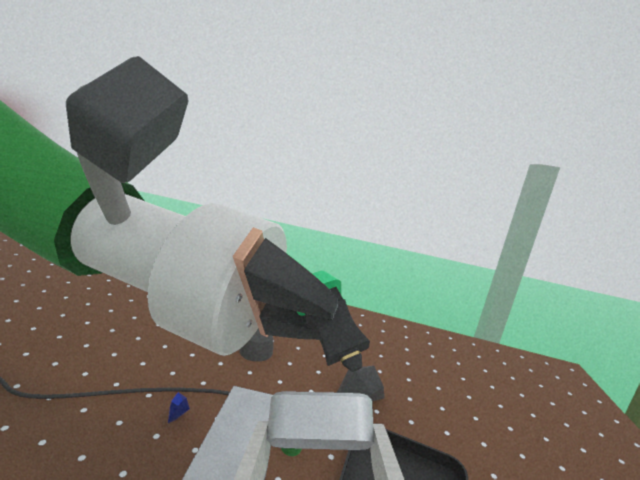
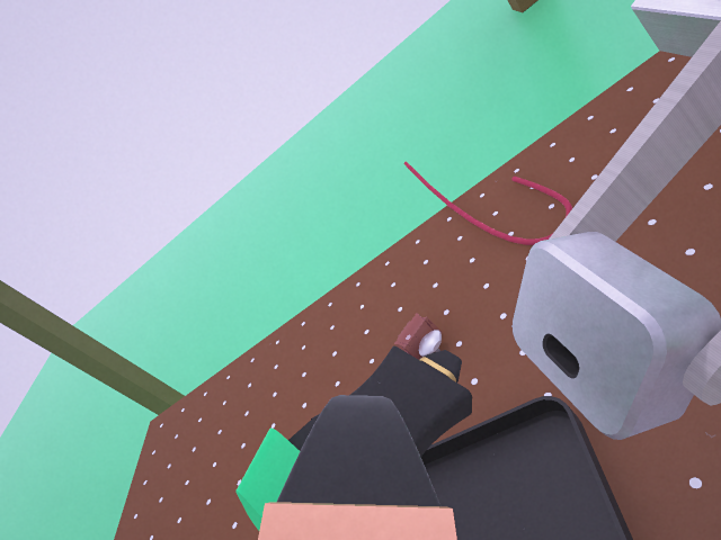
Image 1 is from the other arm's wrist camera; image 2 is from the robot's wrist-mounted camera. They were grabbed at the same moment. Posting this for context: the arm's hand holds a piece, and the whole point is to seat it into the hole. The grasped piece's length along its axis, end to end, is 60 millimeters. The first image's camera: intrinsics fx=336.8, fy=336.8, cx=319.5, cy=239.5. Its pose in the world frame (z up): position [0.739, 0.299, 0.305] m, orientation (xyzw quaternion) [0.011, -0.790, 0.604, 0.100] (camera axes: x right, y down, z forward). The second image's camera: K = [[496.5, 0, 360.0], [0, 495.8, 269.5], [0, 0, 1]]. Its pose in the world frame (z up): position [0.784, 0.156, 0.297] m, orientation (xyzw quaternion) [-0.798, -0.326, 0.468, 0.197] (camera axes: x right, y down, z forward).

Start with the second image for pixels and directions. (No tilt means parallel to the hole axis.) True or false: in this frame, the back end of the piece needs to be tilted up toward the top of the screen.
True
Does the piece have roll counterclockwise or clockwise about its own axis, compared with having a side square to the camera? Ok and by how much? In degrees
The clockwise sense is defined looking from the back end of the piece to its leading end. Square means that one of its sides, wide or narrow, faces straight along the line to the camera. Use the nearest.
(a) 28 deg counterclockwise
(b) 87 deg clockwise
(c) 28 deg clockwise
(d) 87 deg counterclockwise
a
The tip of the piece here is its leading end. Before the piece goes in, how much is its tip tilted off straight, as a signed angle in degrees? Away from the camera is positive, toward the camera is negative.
+10°
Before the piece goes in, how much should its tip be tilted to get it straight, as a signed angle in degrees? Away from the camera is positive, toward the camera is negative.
-10°
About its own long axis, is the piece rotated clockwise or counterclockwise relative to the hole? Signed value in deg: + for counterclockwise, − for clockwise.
0
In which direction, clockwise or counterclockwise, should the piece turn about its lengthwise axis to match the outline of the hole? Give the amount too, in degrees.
0 deg
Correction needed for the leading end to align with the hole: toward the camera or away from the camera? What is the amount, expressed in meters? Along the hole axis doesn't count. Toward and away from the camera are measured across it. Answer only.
toward, 0.018 m
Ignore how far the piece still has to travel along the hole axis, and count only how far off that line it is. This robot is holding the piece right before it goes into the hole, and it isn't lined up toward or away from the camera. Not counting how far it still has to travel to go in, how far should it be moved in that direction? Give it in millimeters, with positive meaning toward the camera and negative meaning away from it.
+18 mm
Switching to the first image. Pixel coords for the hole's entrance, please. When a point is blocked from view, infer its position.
(323, 404)
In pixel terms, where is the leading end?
(357, 369)
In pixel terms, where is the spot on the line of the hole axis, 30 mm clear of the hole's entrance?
(324, 338)
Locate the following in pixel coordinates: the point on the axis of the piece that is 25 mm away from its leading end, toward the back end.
(335, 328)
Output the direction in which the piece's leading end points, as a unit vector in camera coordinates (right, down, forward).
[0.40, 0.63, -0.66]
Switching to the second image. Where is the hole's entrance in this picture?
(560, 355)
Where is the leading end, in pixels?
(452, 357)
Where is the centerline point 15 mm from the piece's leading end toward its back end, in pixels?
(415, 393)
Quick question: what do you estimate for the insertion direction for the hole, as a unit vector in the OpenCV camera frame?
[0.94, -0.18, 0.31]
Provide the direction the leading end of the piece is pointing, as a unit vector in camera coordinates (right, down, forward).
[0.69, -0.50, 0.52]
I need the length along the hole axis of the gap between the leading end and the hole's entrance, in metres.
0.018 m
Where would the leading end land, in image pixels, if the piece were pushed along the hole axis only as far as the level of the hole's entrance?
(511, 341)
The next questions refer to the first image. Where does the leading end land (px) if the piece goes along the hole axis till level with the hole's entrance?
(358, 409)
